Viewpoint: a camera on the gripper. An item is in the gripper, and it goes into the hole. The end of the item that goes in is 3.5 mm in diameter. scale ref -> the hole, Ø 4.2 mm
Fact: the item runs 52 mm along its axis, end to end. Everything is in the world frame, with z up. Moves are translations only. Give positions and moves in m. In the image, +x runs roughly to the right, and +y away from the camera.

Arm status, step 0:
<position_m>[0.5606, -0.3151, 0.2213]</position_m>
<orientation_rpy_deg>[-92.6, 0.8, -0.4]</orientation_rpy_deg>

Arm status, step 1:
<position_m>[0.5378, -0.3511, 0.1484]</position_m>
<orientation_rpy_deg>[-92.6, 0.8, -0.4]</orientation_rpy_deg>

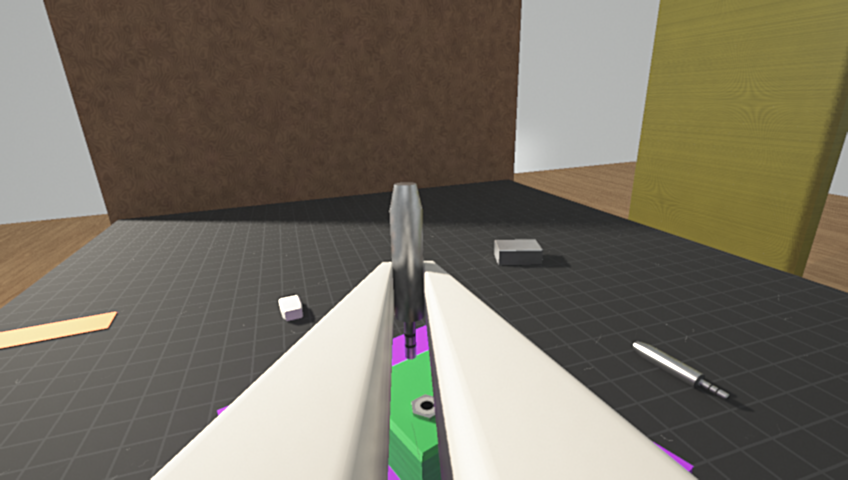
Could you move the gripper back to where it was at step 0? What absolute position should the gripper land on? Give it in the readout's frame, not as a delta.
[0.5606, -0.3151, 0.2213]

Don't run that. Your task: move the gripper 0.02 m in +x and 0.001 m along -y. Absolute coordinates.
[0.5578, -0.3521, 0.1484]
